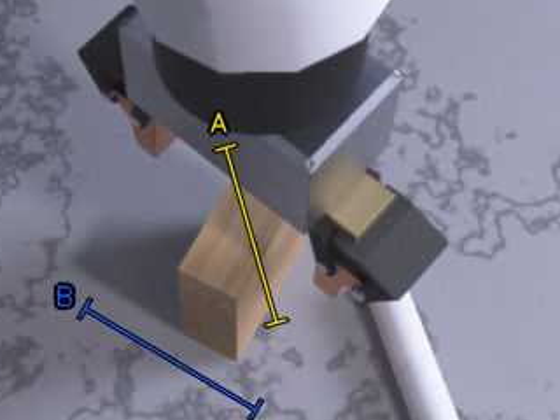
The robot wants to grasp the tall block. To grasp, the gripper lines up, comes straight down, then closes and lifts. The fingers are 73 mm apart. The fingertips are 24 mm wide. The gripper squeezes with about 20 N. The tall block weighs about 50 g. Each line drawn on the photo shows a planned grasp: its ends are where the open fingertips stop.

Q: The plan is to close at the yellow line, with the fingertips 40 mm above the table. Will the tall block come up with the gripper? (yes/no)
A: yes
